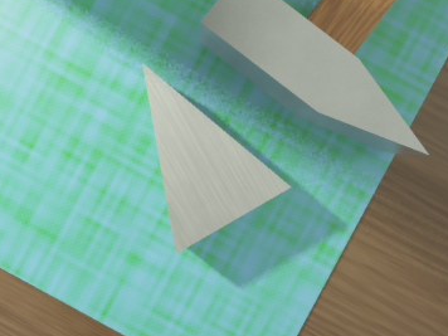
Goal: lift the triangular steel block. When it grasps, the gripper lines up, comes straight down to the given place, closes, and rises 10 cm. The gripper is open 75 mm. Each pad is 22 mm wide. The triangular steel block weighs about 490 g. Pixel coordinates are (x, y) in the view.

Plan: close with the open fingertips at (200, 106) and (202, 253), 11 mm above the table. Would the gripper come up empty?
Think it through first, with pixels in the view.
Way in: a finger hits the triangular steel block at (190, 102).
Answer: Yes
